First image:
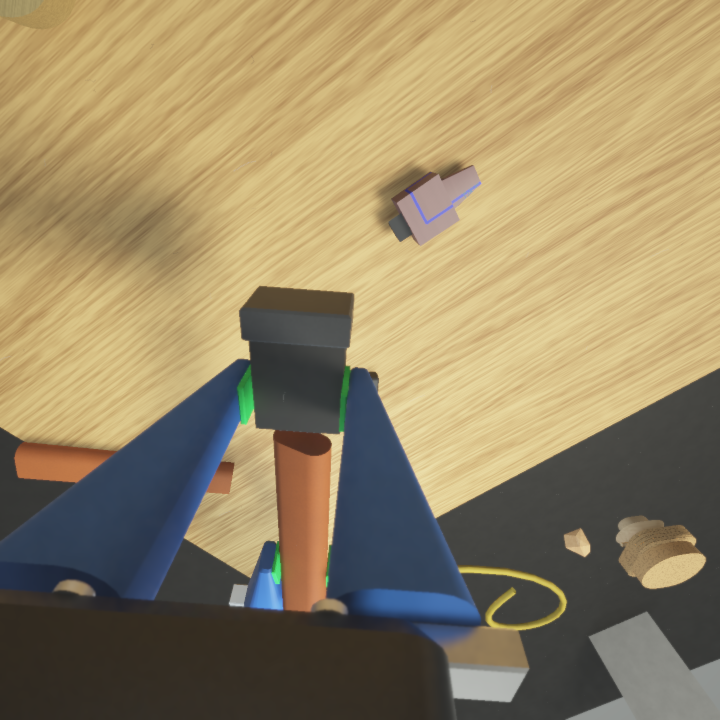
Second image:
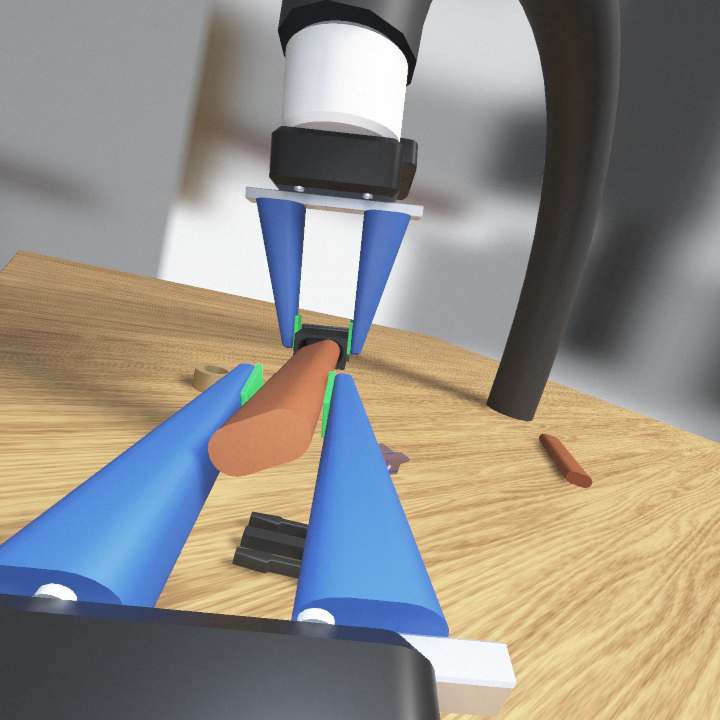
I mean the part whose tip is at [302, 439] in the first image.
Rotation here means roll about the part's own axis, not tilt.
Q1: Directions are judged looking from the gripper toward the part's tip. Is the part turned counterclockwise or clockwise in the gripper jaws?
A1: counterclockwise

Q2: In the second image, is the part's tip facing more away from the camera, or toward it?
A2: away

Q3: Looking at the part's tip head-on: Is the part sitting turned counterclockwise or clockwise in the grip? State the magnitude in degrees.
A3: clockwise, 24.6 degrees

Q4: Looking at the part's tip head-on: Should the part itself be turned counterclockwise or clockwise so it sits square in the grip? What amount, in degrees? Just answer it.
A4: counterclockwise, 24.6 degrees
